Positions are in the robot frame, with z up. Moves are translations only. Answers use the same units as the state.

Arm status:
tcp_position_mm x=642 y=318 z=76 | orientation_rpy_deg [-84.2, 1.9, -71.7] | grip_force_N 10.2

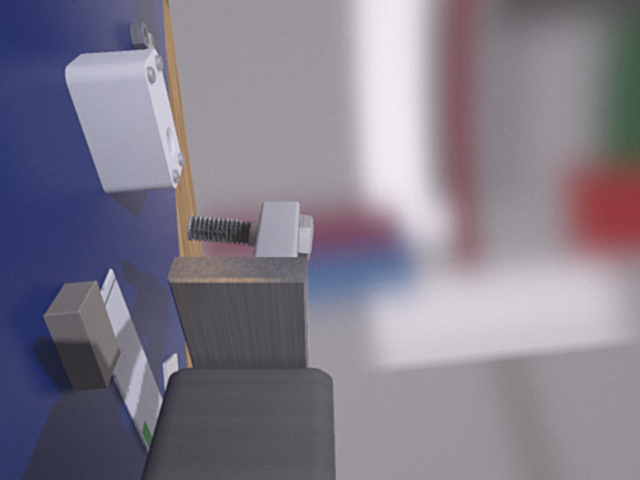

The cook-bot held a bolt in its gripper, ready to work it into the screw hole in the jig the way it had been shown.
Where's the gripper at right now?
x=642 y=318 z=76
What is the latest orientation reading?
[-84.2, 1.9, -71.7]
